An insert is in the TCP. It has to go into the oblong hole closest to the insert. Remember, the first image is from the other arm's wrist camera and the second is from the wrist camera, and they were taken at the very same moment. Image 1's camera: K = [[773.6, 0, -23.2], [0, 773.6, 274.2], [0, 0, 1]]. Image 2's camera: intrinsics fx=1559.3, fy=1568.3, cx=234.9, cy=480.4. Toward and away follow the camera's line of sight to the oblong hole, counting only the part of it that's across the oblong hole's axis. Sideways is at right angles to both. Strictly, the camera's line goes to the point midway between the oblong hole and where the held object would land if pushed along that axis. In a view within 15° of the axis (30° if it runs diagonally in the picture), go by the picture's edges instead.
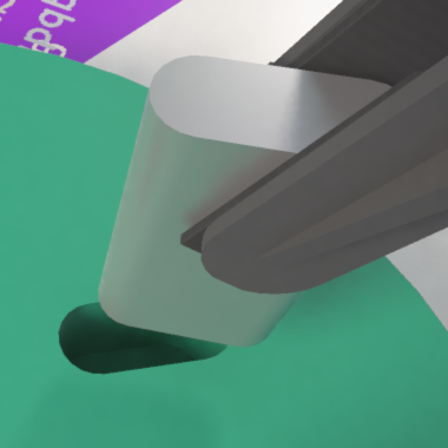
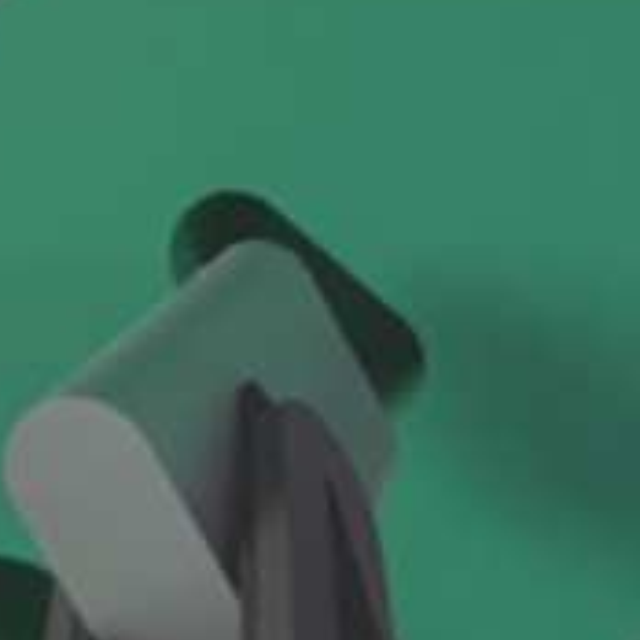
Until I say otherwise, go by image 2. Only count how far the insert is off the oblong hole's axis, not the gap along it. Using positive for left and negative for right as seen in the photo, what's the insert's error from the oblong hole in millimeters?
-2.8 mm
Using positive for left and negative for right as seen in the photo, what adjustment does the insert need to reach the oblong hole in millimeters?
+2.8 mm
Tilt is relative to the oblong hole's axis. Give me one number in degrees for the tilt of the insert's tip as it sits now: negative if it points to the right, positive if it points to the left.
-3°
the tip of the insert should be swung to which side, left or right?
left
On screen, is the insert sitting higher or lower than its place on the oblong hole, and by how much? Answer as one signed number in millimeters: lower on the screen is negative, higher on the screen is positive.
-4.1 mm
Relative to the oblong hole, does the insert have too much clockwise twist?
Yes.
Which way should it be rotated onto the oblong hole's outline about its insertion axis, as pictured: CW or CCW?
CCW
